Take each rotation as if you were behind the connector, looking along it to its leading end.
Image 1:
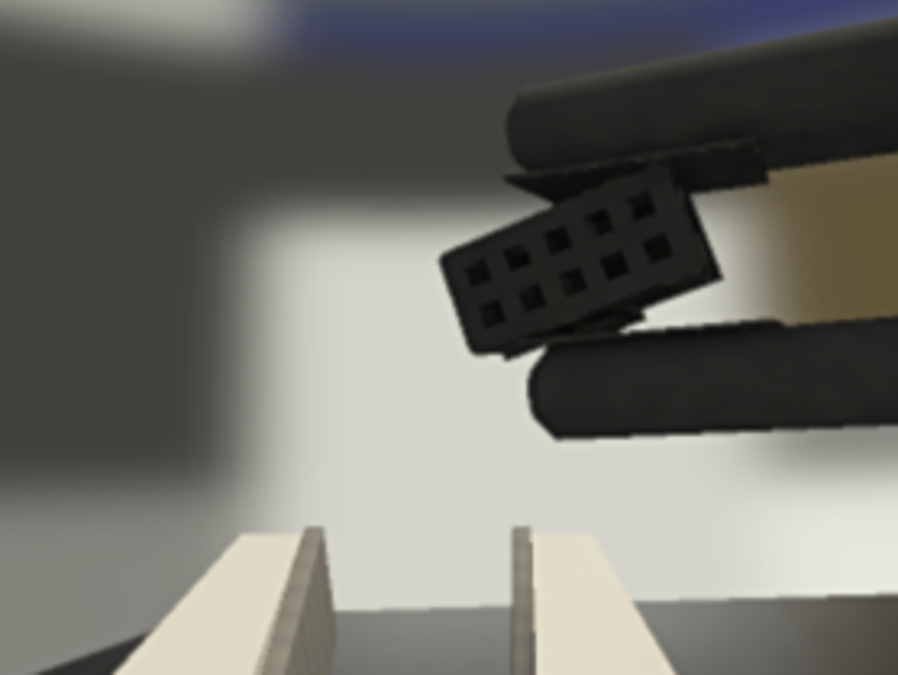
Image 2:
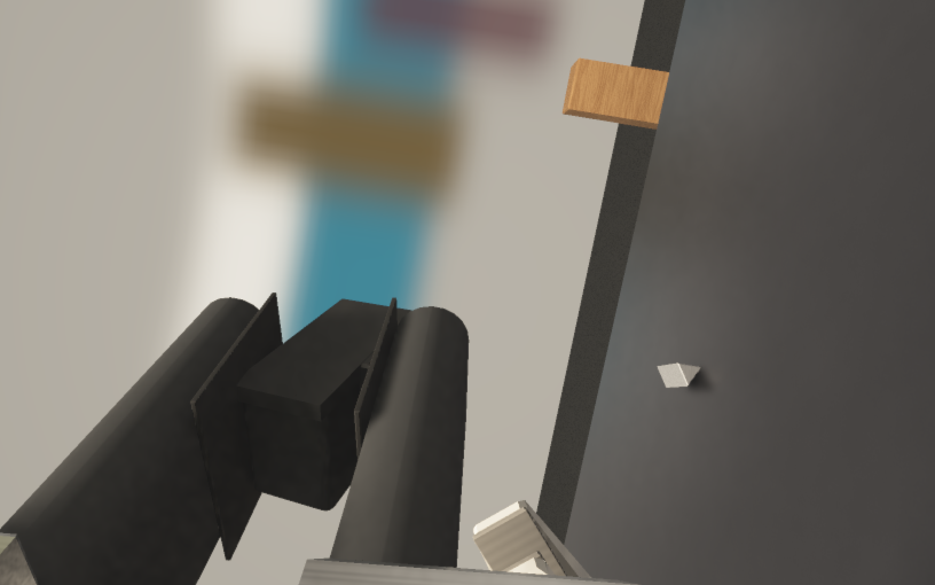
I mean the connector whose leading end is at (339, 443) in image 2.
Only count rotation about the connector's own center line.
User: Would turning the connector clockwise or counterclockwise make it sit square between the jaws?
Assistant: Counterclockwise
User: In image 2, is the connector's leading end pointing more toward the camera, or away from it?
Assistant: Away
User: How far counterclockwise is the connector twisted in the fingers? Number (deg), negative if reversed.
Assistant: -16
